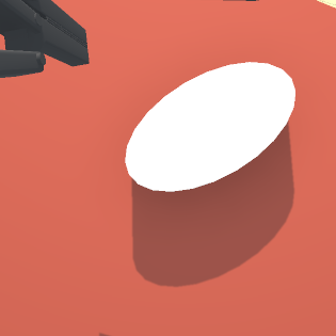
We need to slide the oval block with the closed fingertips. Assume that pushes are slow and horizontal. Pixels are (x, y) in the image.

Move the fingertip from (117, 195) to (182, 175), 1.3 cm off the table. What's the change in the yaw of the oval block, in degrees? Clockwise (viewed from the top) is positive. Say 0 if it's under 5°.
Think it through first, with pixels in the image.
In the image, it goes mostly right.
The center of mass is at (209, 129).
The push's line passes below the center of mass.
Pushing right, below the center of mass, turns it counterclockwise.
Answer: -10
